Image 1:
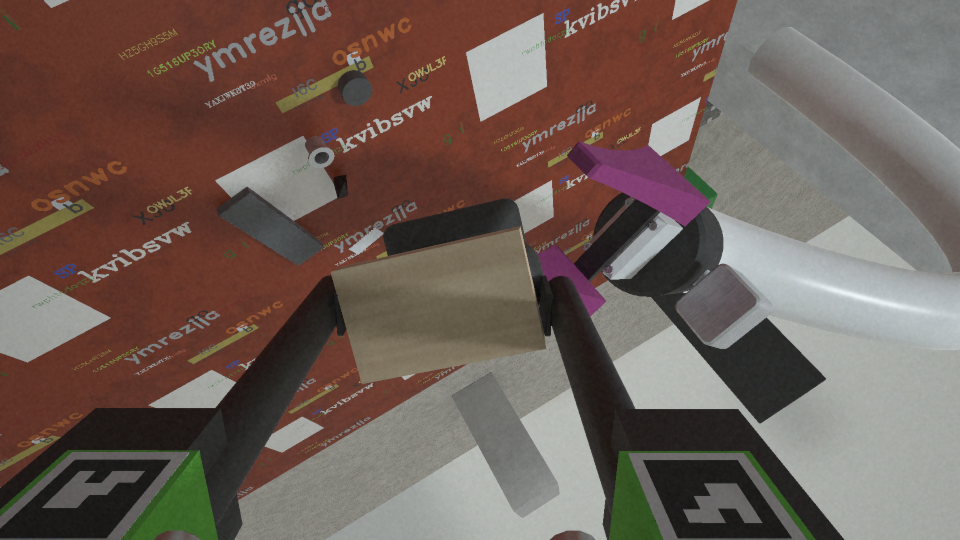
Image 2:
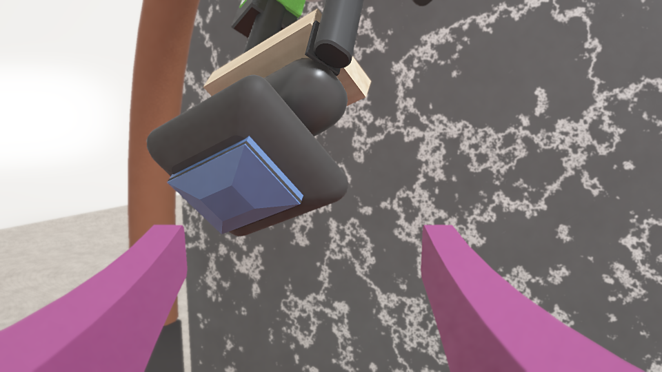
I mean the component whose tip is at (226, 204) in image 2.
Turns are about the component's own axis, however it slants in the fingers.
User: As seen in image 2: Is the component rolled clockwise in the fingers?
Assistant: Yes
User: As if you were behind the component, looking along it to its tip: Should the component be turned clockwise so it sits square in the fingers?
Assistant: Yes
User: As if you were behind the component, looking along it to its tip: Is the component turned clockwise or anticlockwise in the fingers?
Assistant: Anticlockwise
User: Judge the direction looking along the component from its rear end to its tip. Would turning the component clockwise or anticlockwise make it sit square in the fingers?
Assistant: Clockwise
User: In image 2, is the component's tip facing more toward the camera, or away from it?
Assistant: Toward
